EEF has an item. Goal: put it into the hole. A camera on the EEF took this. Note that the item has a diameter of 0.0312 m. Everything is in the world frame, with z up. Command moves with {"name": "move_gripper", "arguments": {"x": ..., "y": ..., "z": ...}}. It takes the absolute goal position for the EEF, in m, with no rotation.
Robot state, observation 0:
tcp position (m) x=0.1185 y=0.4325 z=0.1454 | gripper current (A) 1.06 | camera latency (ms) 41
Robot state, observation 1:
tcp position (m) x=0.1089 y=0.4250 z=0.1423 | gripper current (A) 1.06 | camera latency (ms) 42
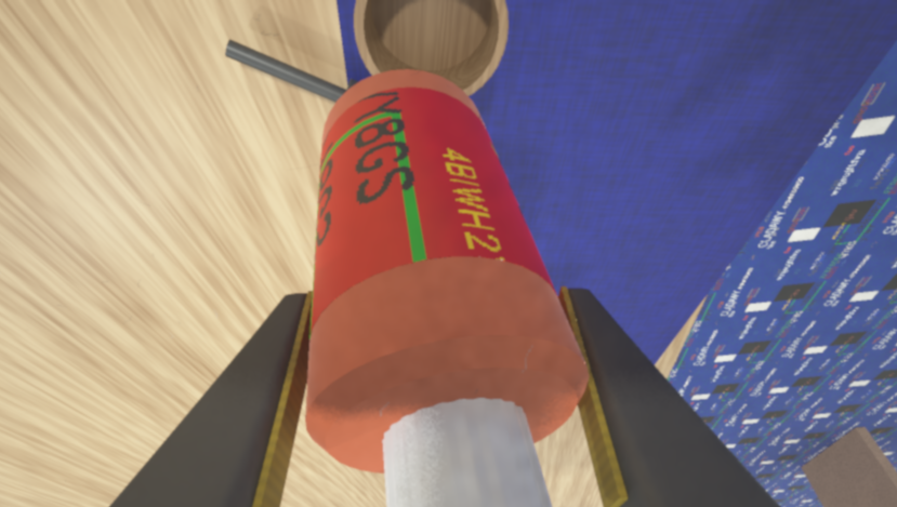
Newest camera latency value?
42 ms
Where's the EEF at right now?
x=0.1089 y=0.4250 z=0.1423
